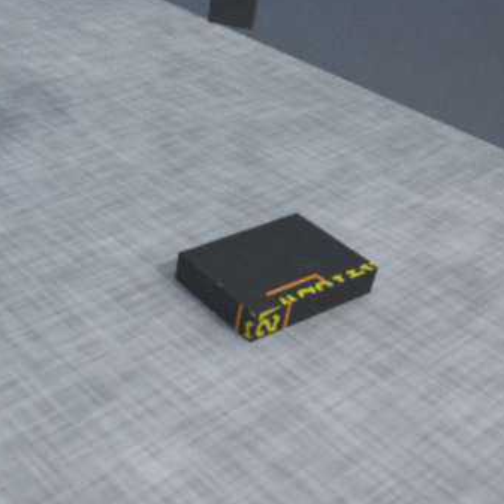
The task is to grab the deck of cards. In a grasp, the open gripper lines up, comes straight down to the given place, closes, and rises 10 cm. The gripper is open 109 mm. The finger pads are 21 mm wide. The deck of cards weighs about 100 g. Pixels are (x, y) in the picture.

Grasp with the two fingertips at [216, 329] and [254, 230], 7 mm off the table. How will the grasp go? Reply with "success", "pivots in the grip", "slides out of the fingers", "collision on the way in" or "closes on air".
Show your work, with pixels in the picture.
Way in: clear.
The fingers overlap it by 12 mm from their tips.
They meet a corner or a slope.
That's too steep for friction to hold.
Answer: slides out of the fingers
